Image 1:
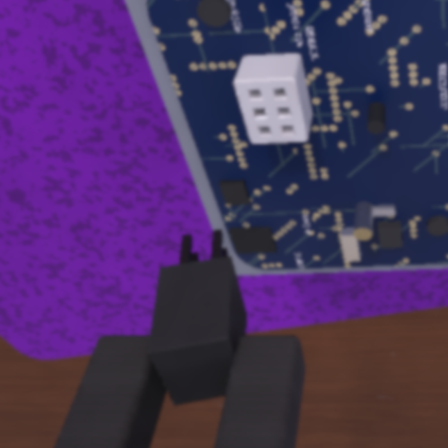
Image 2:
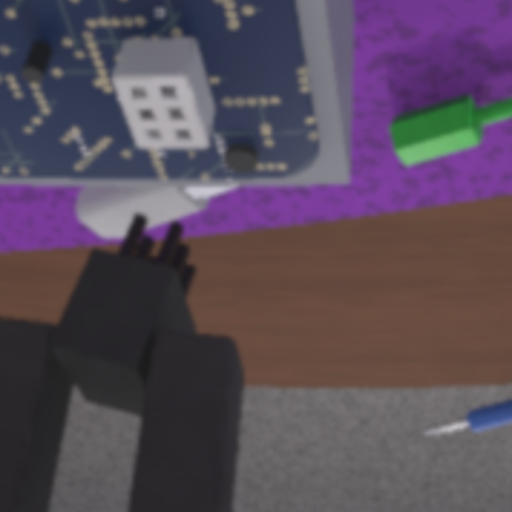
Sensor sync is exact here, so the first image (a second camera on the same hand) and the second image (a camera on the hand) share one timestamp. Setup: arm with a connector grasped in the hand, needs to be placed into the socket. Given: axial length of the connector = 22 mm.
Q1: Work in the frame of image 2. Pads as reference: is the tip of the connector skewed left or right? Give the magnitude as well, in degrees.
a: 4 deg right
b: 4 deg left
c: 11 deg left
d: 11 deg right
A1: d

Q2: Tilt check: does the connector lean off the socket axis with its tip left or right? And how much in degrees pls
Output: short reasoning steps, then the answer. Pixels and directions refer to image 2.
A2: Tip at [166, 242]
20 mm back along its center line: [113, 372]
If it were straight, that would be at [144, 377]
The difference has a component of 30.8 px left
At about 8.27 px/mm, that's 30.8 / 8.27 = 3.7 mm
Its rear end leans asin(3.7 / 20) = 11° that way, so its tip points right
Answer: Right, 11 deg

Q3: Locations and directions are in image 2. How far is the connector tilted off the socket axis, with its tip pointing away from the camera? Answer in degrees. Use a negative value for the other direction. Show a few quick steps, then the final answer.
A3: If it were straight, the connector would be seen about 58° from end-on
It's seen about 62° from end-on
Its rear end leans 62 - 58 = 4° away from the camera, so its tip points toward the camera
Answer: -4

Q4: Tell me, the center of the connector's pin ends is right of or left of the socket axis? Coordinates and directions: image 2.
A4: Right

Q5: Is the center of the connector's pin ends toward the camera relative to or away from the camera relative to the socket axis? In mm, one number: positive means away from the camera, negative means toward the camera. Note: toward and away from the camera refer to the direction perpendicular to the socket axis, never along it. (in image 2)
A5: -9.1

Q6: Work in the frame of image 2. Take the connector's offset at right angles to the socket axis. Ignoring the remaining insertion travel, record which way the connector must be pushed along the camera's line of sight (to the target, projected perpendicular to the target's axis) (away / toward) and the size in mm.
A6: Away, 9.1 mm
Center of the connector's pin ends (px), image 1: [208, 252]
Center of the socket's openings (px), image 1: [271, 113]
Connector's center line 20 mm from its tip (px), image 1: [200, 360]
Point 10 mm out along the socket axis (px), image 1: [262, 146]
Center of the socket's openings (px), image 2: [161, 114]
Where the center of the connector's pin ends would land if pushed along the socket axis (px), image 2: [196, 84]
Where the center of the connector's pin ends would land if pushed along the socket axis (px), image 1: [243, 138]
